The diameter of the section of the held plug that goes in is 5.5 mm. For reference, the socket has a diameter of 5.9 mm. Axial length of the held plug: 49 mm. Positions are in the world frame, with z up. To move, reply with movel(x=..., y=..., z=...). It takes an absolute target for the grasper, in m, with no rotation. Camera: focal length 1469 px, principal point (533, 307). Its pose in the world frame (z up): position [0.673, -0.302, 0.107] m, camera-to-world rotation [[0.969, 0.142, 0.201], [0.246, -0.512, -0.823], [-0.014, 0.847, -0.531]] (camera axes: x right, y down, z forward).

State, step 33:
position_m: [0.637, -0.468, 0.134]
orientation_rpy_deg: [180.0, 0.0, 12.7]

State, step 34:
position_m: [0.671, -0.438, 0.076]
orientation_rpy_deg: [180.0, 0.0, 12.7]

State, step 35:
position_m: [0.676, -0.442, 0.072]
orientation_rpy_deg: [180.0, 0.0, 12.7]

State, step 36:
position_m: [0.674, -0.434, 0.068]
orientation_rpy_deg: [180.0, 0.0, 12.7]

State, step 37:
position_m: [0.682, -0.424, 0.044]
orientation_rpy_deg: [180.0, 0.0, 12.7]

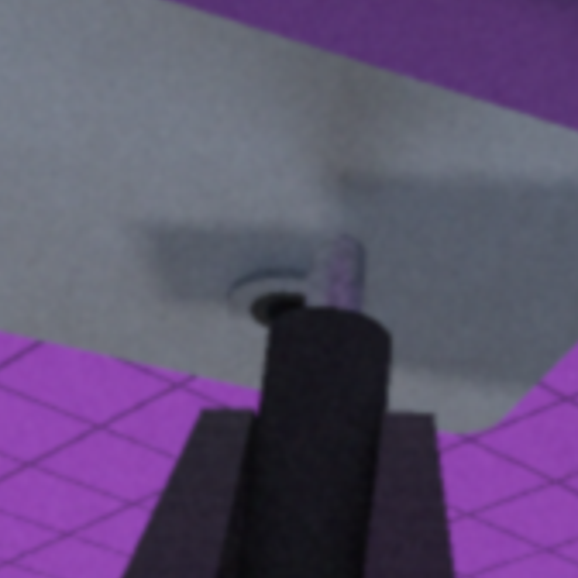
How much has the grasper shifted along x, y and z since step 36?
[0.008, 0.010, -0.024]

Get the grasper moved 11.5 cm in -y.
movel(x=0.682, y=-0.539, z=0.044)

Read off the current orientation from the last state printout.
[180.0, 0.0, 12.7]

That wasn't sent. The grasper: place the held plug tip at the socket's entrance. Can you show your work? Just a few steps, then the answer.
Now at [0.682, -0.424, 0.044]
Move by [-0.003, -0.022, -0.004]
x: 0.682 - 0.003 = 0.679
y: -0.424 - 0.022 = -0.446
z: 0.044 - 0.004 = 0.040
Answer: movel(x=0.679, y=-0.446, z=0.040)
